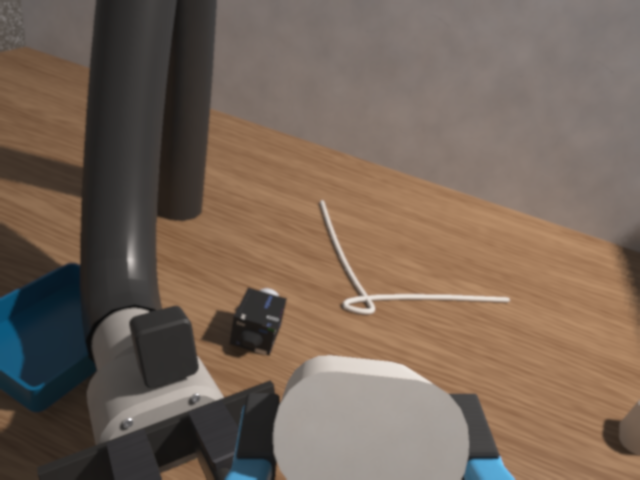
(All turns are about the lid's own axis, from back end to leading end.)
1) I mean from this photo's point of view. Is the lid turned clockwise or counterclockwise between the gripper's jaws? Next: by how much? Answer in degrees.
Clockwise, 6.1°

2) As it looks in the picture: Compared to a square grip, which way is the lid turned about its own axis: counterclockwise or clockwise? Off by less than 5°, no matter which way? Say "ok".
Clockwise

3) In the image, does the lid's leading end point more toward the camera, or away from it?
Away

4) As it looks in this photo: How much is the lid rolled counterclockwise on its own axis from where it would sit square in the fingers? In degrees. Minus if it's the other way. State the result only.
-6.1

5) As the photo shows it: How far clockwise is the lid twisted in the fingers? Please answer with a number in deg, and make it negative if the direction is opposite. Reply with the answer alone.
6.1
